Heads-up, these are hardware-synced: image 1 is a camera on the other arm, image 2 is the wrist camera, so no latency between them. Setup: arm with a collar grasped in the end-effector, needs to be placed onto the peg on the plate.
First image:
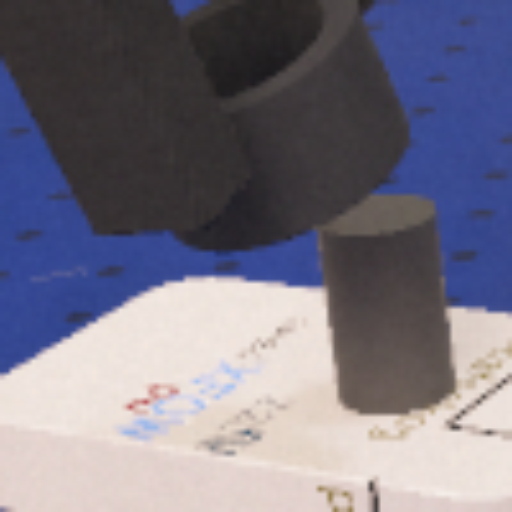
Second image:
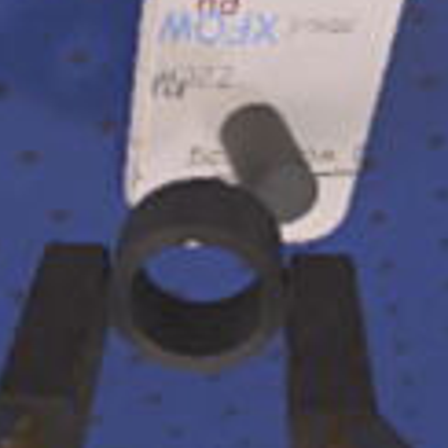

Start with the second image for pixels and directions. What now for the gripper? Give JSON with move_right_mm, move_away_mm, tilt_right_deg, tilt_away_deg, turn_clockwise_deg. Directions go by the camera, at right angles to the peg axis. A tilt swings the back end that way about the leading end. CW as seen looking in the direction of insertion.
{"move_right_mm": 15.4, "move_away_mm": 5.5, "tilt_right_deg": 12, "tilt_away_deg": 14, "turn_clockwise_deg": 0}
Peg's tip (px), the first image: [375, 214]
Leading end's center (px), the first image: [289, 175]
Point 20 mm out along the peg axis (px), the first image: [352, 26]
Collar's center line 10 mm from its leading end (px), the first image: [248, 89]
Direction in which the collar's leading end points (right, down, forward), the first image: [0.34, 0.76, 0.55]
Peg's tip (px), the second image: [284, 197]
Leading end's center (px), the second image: [201, 249]
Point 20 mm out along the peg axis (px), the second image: [323, 276]
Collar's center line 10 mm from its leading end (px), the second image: [197, 286]
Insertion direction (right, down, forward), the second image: [-0.29, -0.67, 0.68]
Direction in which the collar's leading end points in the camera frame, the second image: [-0.02, -0.57, 0.82]
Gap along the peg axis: 1.0 cm
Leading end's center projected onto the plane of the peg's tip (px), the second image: [187, 210]
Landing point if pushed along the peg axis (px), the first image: [302, 271]
